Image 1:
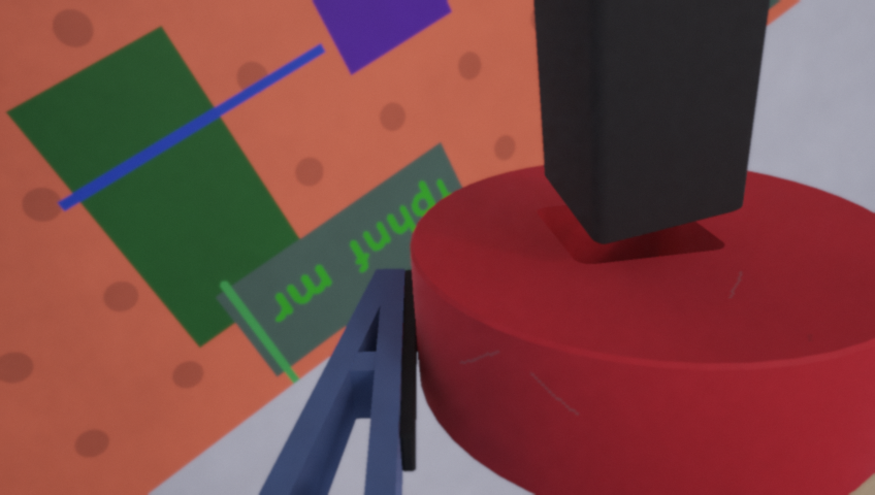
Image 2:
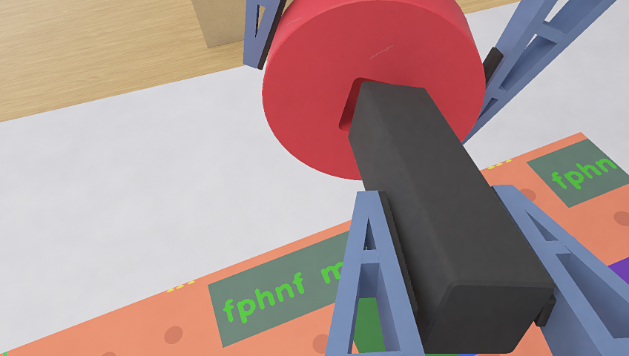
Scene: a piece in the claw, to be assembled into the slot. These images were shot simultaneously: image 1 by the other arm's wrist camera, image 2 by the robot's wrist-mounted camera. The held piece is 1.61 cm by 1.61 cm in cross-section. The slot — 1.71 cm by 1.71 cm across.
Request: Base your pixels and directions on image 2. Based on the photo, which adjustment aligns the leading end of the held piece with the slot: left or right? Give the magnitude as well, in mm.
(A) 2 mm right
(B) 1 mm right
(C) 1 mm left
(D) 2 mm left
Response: D
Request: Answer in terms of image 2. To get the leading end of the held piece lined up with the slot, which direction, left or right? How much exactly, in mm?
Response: left, 2 mm
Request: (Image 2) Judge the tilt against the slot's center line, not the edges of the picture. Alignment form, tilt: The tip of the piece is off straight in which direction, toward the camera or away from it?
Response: The tip is off straight by 7° away from the camera.
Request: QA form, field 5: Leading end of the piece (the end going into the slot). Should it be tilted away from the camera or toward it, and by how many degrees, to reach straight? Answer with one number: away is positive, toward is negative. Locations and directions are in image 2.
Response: -7°
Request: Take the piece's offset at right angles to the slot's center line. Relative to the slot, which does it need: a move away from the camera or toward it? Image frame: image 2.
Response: away
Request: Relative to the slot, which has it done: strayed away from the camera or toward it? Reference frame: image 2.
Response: toward
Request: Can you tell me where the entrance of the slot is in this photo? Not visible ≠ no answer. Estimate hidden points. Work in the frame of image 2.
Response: (378, 111)
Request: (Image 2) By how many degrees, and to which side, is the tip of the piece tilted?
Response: 11° to the left
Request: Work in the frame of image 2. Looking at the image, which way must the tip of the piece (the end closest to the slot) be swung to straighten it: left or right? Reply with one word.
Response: right
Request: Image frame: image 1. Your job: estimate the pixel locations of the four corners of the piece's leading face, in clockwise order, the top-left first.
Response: (547, 175), (667, 146), (740, 209), (599, 246)
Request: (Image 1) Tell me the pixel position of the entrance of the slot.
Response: (624, 226)
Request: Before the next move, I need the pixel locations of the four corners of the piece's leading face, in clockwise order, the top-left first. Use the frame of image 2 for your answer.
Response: (363, 81), (424, 89), (406, 143), (348, 137)
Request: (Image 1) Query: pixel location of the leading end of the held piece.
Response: (636, 191)
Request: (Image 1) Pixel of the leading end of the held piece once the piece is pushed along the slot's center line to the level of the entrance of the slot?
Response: (633, 239)
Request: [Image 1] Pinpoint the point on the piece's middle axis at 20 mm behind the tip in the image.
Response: (641, 7)
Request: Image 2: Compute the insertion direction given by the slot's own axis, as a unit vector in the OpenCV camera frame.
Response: [0.05, -0.71, 0.71]
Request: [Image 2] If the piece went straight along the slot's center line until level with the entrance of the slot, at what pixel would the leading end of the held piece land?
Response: (384, 100)
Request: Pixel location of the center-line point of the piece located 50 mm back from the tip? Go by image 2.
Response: (459, 268)
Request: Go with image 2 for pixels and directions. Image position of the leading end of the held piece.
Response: (386, 114)
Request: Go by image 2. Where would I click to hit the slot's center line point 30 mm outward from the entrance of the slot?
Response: (384, 198)
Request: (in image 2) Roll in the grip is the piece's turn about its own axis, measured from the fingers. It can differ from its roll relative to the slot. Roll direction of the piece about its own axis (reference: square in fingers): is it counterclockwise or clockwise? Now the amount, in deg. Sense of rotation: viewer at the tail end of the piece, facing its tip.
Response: clockwise, 11°
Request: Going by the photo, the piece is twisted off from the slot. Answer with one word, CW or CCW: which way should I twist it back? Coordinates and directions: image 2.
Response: CW
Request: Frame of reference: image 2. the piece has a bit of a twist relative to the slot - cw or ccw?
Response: ccw
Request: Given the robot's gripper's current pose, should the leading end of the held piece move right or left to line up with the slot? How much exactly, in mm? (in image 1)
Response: left, 1 mm
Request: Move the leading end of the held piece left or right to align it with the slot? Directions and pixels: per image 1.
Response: left
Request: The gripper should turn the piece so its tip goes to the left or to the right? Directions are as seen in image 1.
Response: So the tip goes to the left.
